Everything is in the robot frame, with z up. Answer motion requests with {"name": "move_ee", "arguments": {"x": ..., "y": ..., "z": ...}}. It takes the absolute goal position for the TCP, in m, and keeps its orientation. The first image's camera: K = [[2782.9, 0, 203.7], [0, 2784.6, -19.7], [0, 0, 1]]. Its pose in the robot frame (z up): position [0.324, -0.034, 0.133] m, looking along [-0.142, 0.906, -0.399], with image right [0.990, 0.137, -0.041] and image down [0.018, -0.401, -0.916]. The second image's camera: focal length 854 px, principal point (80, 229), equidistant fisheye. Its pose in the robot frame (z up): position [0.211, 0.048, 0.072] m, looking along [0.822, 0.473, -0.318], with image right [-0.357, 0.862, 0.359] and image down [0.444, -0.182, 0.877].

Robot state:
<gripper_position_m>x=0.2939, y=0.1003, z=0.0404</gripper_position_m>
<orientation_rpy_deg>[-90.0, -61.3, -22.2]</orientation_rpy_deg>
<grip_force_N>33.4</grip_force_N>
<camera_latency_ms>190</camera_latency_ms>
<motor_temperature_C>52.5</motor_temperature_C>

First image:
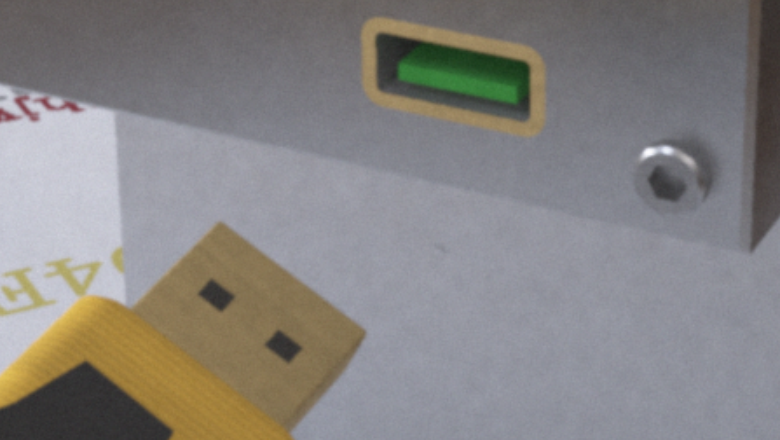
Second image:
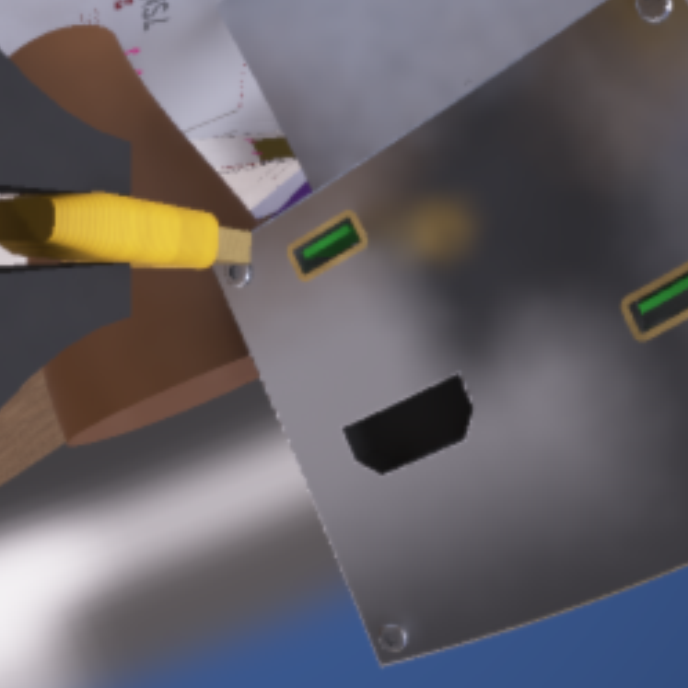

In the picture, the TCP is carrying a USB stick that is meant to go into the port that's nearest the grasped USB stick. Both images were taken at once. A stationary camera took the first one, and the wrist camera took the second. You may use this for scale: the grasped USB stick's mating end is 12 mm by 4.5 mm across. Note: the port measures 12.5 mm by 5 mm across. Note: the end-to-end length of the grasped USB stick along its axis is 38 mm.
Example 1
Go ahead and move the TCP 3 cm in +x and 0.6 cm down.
{"name": "move_ee", "arguments": {"x": 0.3239, "y": 0.1003, "z": 0.0344}}
